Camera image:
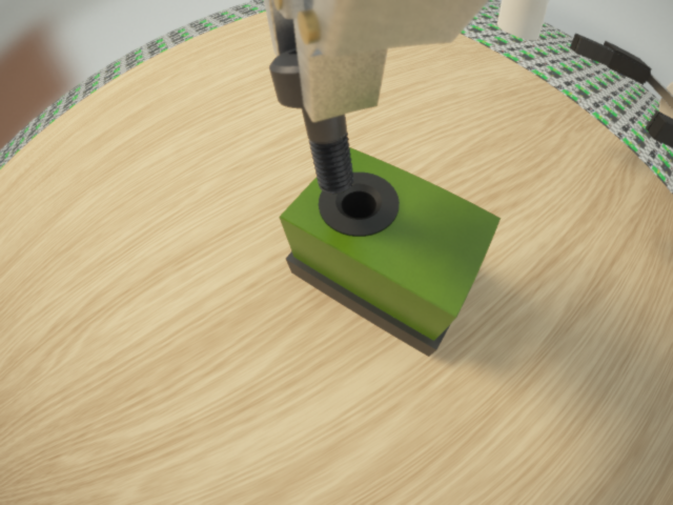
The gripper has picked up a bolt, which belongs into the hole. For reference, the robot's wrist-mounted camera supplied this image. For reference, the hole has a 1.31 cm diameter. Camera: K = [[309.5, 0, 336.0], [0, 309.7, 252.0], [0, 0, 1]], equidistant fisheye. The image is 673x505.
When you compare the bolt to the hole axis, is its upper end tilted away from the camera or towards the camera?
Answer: away
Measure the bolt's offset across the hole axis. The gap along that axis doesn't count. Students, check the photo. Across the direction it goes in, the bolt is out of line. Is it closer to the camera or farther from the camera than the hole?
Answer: Closer
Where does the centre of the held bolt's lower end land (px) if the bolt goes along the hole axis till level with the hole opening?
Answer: (338, 208)
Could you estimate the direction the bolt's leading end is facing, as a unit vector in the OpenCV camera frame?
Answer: [0.13, 0.60, 0.79]
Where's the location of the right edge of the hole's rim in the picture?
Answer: (376, 200)
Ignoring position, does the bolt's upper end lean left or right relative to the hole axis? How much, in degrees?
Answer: left, 4 deg
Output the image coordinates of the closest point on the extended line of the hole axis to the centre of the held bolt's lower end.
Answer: (358, 175)
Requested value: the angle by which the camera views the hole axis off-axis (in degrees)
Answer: 39 deg
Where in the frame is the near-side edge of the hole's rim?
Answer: (359, 215)
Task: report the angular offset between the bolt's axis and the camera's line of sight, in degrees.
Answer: 51 deg
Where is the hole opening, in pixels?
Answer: (358, 200)
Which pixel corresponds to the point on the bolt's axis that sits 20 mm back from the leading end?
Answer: (327, 131)
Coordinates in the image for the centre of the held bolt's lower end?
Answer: (336, 183)
